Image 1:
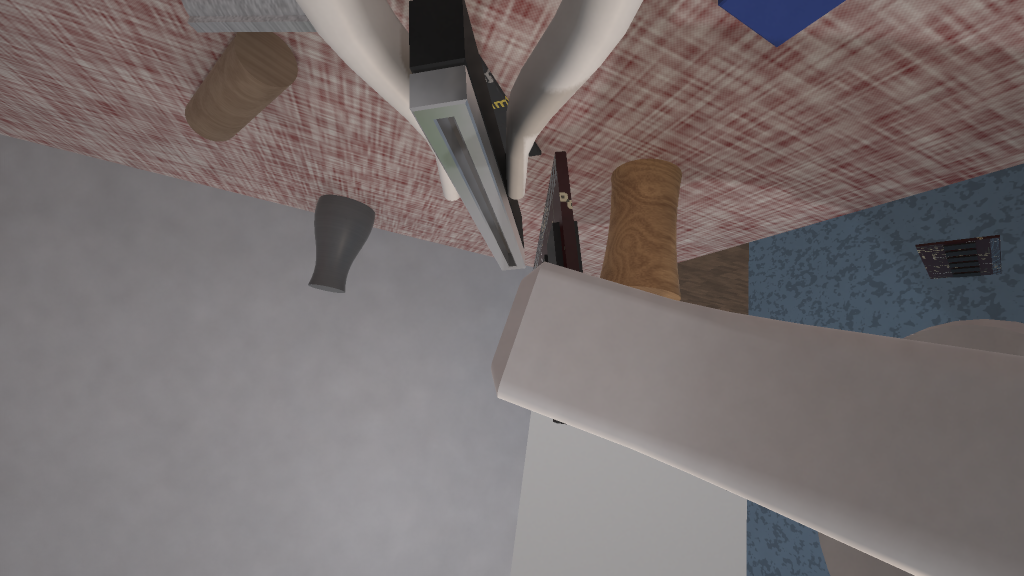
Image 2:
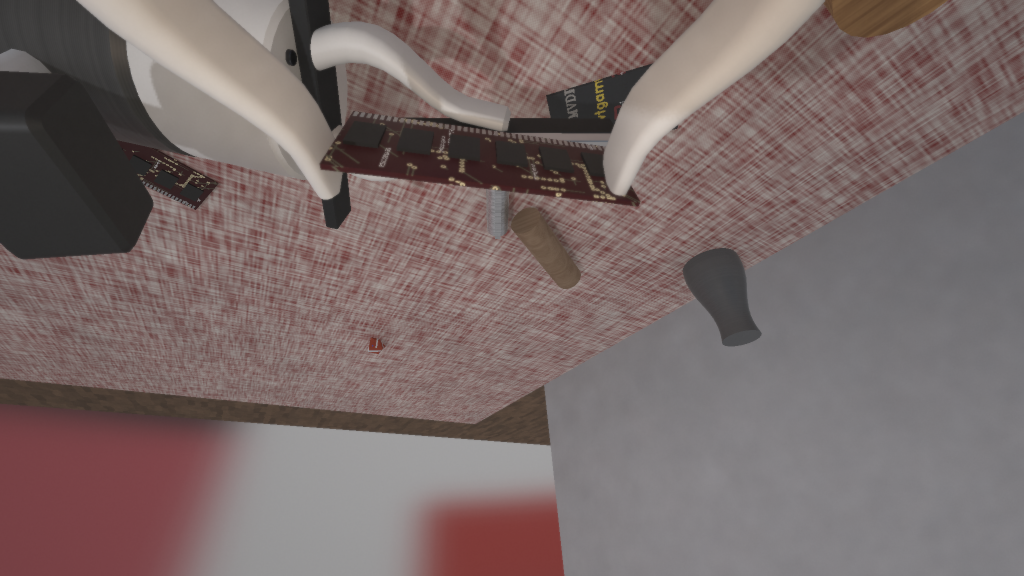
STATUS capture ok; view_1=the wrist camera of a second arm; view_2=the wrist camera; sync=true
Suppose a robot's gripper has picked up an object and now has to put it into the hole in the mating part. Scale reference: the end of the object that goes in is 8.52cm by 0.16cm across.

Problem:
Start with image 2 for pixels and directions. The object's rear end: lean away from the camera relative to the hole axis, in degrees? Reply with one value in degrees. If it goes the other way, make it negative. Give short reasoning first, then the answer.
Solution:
Leading end at [487, 132]
30 mm back along its center line: [489, 175]
If it were straight, that would be at [489, 175]
The difference has a component of 0.2 px away from the camera
At about 3.34 px/mm, that's 0.2 / 3.34 = 0.1 mm
Its rear end leans asin(0.1 / 30) = 0° that way
Final answer: 0

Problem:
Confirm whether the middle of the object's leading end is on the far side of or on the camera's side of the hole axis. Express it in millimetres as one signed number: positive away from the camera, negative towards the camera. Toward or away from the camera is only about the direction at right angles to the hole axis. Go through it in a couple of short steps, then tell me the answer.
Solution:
Image 2: leading end at [487, 132], hole at [501, 153]
Image 1: leading end at [539, 250], hole at [491, 222]
Let g be the gap along the axis, d the offset away from image 2's camera, and s the offset to the right in image 2
s ≈ -4.2 mm
In image 2 it looks -7.1 mm out along the axis: 0.42 g + 0.91 d + 0.03 s = -7.1
In image 1 it looks 7.7 mm out along the axis: 0.91 g + 0.1 d + 0.4 s = 7.7
Solving: g = 11.7 mm, d = -13.1 mm
Final answer: -13.1

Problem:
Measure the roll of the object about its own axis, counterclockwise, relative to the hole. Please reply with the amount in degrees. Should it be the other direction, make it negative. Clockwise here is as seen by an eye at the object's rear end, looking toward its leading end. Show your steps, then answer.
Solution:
Across its leading end, its midline runs from [360, 114] to [602, 148]
Matched to the hole, that would run from [363, 131] to [607, 132]
So it's rolled about 8° clockwise
Final answer: -8

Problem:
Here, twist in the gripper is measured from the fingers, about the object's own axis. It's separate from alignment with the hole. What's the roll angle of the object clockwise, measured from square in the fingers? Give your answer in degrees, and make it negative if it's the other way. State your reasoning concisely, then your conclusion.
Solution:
Across its leading end, its midline runs from [360, 114] to [602, 148]
Square in the fingers, that would run from [363, 131] to [607, 132]
So it's rolled about 8° clockwise
Final answer: 8

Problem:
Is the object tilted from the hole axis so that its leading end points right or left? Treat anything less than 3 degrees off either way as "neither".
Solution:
neither
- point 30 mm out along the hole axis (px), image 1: [498, 329]
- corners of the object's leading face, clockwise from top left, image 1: [553, 158], [564, 158], [533, 289], [528, 289]
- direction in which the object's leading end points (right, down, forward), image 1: [-0.06, -0.97, 0.25]
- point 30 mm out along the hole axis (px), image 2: [505, 193]
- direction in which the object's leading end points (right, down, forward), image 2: [-0.07, -0.69, 0.72]
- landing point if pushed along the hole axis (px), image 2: [487, 119]
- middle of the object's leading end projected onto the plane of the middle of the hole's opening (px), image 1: [535, 208]

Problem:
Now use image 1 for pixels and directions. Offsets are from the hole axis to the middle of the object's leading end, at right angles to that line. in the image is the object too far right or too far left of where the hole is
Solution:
too far right

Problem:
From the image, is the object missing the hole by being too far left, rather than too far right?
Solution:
No
